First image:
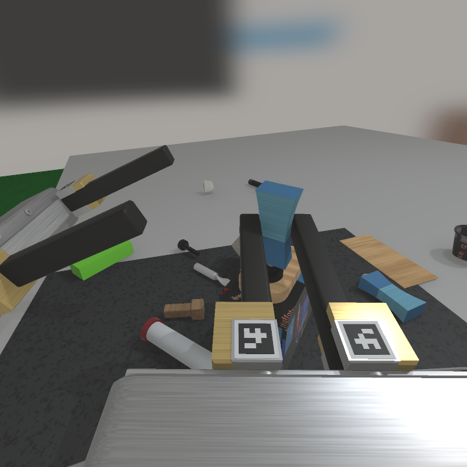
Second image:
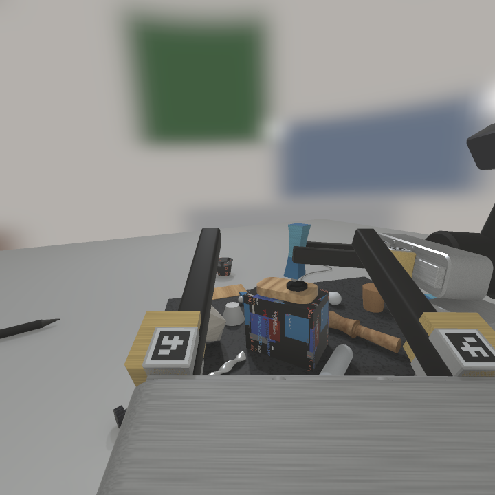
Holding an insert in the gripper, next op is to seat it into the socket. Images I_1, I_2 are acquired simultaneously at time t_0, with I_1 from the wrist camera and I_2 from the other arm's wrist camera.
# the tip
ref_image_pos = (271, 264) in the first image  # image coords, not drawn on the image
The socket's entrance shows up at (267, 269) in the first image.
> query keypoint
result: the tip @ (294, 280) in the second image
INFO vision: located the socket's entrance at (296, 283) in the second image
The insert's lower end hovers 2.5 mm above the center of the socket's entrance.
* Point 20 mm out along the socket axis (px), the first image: (268, 245)
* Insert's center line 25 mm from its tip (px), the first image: (274, 236)
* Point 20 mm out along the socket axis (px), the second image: (296, 265)
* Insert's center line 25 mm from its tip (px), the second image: (296, 257)
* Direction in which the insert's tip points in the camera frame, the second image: [-0.06, 0.98, 0.20]
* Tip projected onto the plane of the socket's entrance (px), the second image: (294, 283)
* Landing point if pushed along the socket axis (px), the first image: (271, 266)
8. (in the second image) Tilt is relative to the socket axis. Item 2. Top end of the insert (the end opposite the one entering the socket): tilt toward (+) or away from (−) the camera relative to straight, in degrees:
-2°
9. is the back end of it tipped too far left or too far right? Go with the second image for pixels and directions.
right
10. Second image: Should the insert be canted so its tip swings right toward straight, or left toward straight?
Right
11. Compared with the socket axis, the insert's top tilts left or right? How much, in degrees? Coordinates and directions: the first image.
3° right
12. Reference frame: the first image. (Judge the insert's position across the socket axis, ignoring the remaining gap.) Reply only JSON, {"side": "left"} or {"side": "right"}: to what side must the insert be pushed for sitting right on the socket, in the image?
{"side": "left"}
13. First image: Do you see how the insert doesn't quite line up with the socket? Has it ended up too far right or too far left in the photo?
It's ended up too far right.
